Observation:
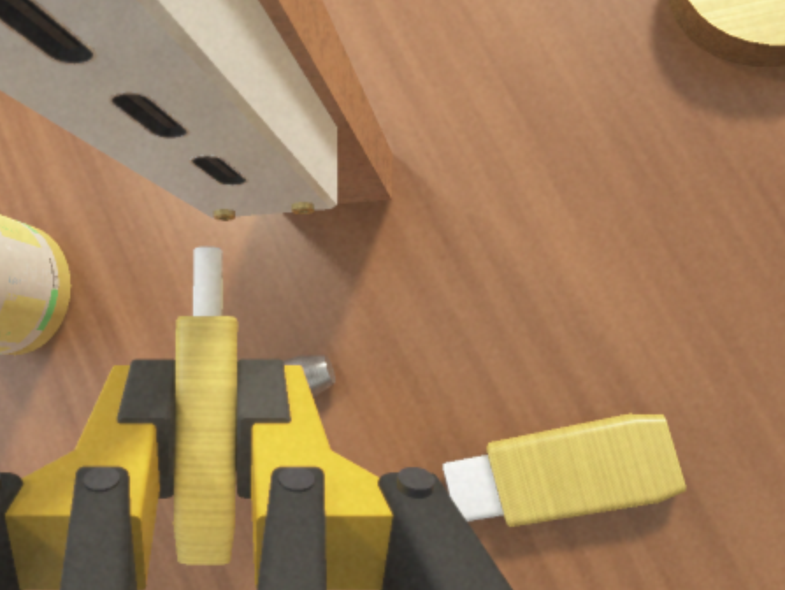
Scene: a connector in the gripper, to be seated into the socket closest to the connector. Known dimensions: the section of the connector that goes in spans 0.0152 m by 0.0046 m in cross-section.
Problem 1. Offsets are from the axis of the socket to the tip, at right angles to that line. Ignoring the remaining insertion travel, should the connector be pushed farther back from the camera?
No.

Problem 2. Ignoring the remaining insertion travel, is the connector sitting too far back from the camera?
Yes.

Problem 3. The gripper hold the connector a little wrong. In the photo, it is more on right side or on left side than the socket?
Left side

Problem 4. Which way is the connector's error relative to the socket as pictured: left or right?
Left

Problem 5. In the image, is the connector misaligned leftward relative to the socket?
Yes
